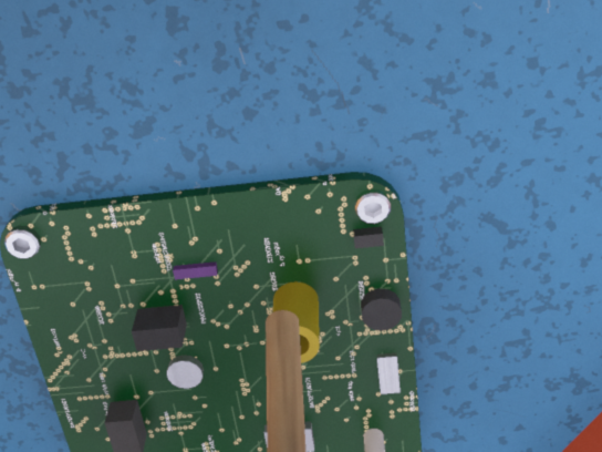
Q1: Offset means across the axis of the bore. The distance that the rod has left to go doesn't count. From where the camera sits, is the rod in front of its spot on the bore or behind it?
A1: in front
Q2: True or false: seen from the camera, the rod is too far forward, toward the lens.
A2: True
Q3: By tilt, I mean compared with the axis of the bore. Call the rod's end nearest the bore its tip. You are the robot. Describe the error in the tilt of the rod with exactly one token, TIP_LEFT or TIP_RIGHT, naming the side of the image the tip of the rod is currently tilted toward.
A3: TIP_LEFT
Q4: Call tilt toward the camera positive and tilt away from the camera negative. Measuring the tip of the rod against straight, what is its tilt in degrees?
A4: +6.3°
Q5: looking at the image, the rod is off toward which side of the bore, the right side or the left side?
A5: the left side
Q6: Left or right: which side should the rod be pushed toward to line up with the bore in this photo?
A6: right
